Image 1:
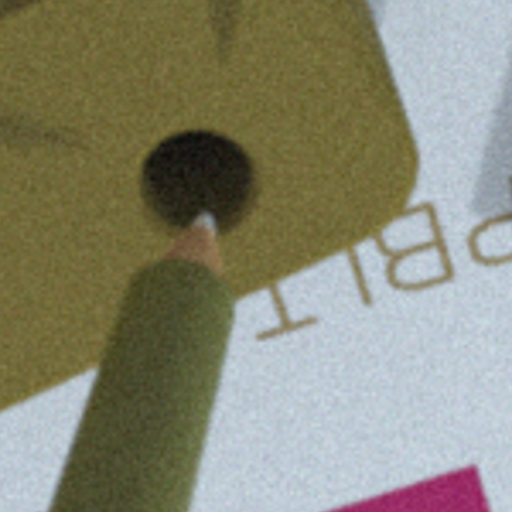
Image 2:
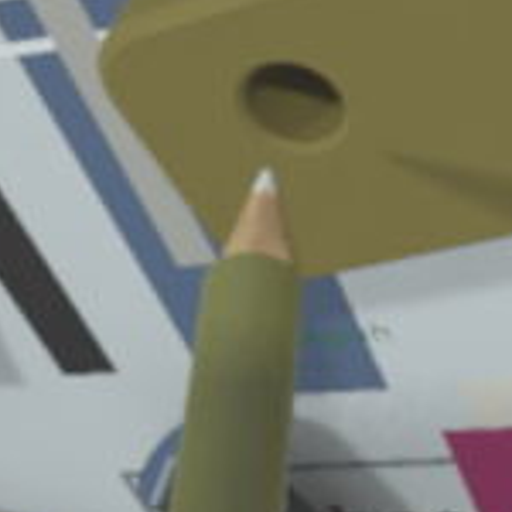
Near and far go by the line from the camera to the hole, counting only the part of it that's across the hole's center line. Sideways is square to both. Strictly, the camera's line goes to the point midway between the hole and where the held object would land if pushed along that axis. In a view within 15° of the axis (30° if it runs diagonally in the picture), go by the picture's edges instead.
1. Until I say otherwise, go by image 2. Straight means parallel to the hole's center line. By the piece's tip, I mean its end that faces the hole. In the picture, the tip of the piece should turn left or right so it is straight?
right
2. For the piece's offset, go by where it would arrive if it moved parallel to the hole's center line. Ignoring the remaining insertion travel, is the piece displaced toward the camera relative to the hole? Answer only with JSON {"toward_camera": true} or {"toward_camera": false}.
{"toward_camera": false}
